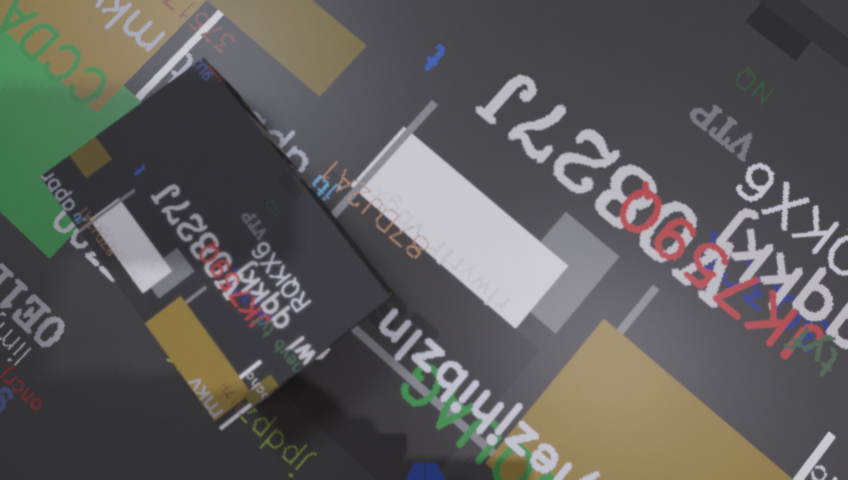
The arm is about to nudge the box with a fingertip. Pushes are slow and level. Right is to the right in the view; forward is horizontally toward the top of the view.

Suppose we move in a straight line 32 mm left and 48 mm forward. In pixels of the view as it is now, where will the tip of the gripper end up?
(302, 275)

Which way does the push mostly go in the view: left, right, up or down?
up

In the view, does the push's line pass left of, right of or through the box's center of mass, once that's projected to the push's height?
Right of it

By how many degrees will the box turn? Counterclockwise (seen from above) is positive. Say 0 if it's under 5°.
7
